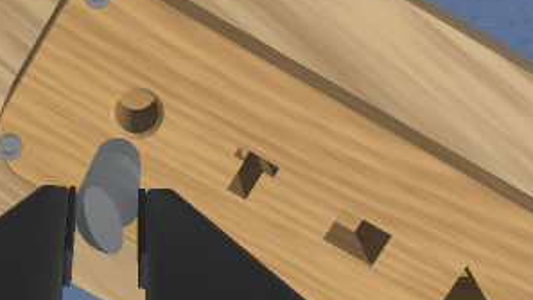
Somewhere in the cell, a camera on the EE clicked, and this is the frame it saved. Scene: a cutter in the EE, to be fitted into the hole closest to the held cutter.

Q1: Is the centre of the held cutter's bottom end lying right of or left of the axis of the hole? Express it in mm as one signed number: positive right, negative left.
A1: -3.7

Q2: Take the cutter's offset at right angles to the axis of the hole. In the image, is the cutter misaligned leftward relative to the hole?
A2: Yes

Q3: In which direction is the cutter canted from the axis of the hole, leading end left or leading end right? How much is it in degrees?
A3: 1 degree right

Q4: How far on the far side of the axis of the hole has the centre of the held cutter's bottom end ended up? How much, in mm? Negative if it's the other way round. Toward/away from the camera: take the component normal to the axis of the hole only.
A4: 2.1

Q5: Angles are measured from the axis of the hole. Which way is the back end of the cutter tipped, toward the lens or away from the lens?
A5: Toward the lens

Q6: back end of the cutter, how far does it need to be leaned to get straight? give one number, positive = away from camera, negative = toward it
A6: +12°

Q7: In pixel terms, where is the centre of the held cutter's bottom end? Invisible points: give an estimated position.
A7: [117, 160]

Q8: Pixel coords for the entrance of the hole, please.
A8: [136, 113]

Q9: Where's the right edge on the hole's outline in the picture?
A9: [159, 113]

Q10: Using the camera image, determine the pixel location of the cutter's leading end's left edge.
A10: [99, 160]

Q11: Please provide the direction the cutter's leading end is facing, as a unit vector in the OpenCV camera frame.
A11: [0.03, 0.02, 1.00]

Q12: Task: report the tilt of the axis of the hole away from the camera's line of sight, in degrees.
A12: 15

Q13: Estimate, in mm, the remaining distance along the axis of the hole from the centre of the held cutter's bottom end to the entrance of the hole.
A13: 27.8 mm

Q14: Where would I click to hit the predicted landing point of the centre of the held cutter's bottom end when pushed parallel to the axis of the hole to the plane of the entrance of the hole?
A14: [119, 122]

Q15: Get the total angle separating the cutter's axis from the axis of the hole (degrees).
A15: 12
